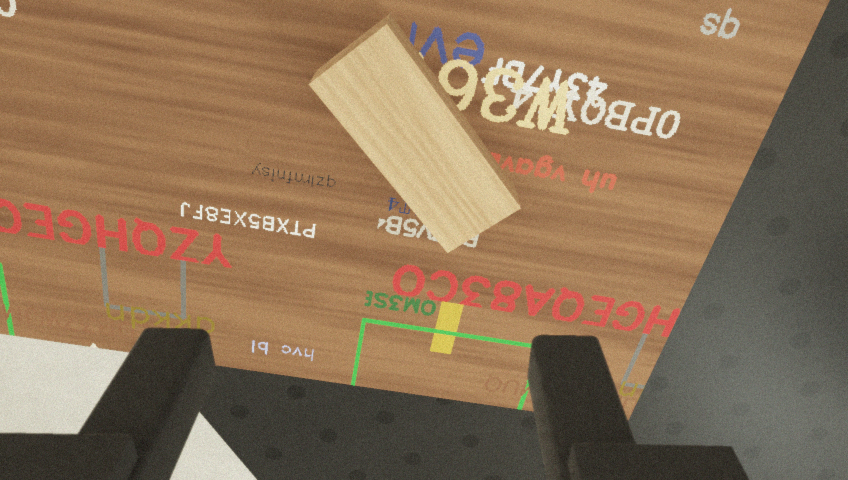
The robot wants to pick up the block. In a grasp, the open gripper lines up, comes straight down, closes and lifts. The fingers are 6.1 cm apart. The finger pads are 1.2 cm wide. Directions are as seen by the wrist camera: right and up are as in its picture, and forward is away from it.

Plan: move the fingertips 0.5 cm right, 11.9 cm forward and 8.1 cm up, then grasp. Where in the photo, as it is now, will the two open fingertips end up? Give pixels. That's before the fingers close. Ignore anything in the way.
[329, 85] and [489, 88]

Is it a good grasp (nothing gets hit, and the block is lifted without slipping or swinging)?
No.

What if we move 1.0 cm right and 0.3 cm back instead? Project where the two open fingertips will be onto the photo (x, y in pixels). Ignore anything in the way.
[260, 352] and [581, 358]
